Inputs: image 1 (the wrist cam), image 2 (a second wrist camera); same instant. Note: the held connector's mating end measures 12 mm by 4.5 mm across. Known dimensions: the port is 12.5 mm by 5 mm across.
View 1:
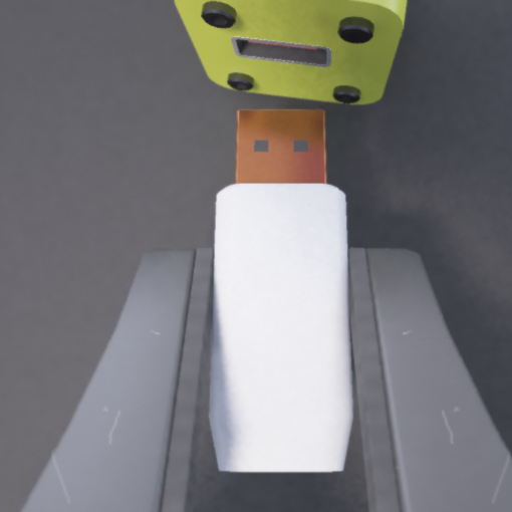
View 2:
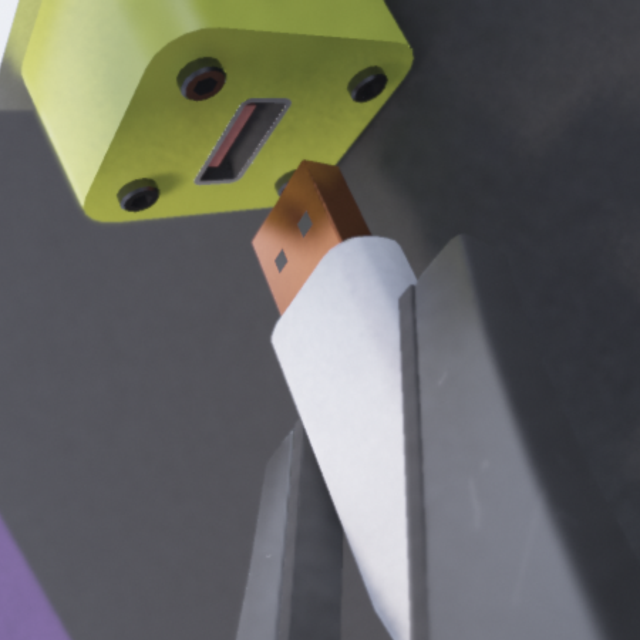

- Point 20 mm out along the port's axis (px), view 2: [324, 305]
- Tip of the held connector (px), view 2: [293, 204]
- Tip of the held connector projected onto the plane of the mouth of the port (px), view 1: [289, 58]
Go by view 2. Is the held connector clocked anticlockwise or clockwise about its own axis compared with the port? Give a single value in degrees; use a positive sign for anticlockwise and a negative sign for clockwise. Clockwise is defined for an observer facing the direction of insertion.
-2.5
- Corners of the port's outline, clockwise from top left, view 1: [235, 38], [327, 49], [326, 65], [239, 55]
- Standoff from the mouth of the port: 8.7 mm
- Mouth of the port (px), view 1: [281, 52]
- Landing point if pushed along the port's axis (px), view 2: [258, 136]
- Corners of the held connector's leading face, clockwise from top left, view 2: [301, 157], [339, 164], [286, 246], [250, 241]
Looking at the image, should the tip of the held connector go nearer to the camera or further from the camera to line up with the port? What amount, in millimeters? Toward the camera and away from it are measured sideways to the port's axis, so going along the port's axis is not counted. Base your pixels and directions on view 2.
Nearer, 0.3 mm
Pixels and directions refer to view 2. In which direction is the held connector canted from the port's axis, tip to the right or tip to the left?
Right
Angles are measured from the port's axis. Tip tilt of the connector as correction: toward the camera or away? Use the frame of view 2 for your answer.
As correction, the tip should be tilted 15.4° toward the camera.
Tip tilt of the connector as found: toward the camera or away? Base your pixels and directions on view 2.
As found, the tip is tilted 15.4° away from the camera.
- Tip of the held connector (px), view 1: [281, 117]
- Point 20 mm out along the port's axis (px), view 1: [260, 193]
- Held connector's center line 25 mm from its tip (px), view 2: [382, 405]
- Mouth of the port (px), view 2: [241, 143]
